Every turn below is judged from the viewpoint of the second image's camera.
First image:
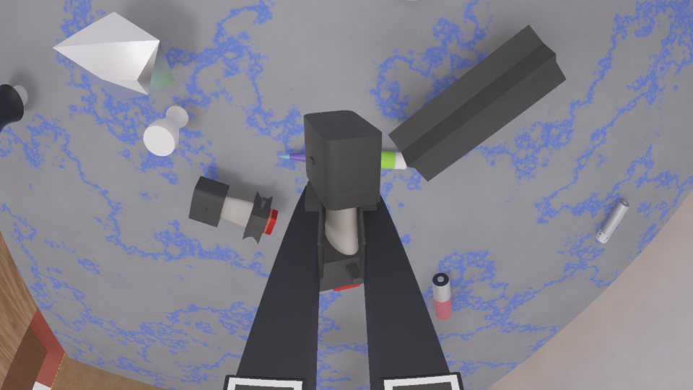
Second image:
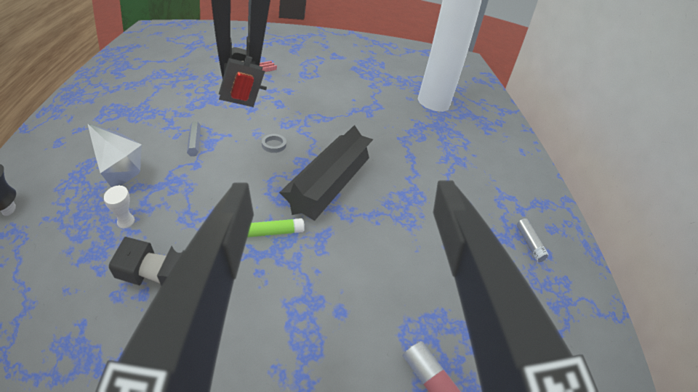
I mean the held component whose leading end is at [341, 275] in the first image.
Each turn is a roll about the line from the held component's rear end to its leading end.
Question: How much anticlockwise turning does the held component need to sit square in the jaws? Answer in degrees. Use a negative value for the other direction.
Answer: 17.7

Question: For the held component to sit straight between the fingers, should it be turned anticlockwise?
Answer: yes
